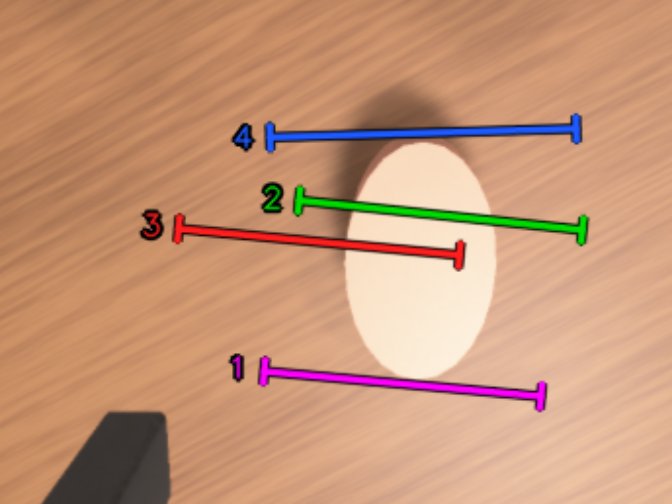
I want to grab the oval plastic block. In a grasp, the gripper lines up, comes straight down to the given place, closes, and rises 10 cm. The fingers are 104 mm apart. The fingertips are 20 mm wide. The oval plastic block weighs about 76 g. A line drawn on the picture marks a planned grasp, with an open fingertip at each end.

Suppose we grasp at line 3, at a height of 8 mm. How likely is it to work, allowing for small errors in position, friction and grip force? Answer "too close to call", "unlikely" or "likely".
unlikely
